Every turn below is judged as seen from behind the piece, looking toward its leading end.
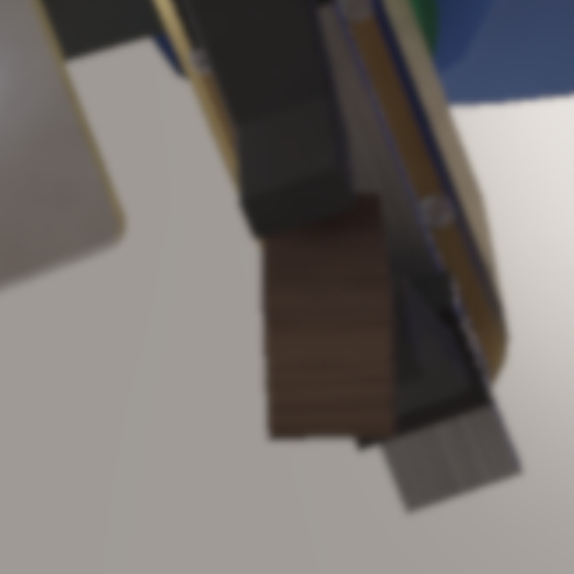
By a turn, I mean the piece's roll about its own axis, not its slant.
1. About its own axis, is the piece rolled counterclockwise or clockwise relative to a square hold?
counterclockwise
